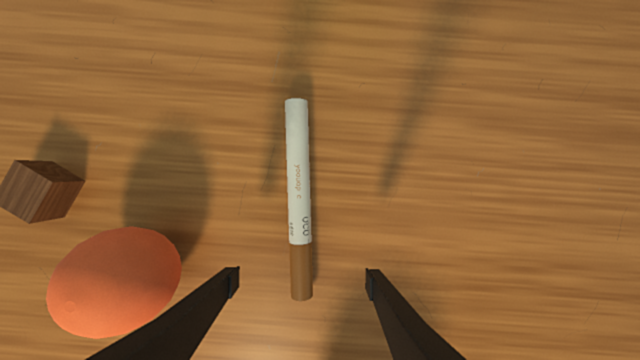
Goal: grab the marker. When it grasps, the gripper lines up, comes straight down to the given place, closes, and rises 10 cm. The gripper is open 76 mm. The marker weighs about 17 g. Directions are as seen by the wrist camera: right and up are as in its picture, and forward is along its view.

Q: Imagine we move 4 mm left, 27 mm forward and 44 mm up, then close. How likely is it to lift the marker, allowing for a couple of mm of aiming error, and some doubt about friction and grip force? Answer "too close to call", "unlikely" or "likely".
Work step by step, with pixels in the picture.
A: Open fingertips: [247, 200] and [352, 201]
Their height above the table: 8 mm
Way in: clear.
The fingers overlap it by 8 mm from their tips.
Width at the pads: 15 mm
Once gripped, the pads press on it about 5° from head-on.
Weight: about 17 g
Center of mass: [299, 200], 0 mm horizontally from the middle of where it's gripped
The pads can hold that.
Answer: likely

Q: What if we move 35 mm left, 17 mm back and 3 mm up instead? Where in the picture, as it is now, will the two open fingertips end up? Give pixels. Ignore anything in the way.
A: [162, 283] and [304, 286]

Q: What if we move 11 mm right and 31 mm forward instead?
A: [269, 259] and [372, 260]
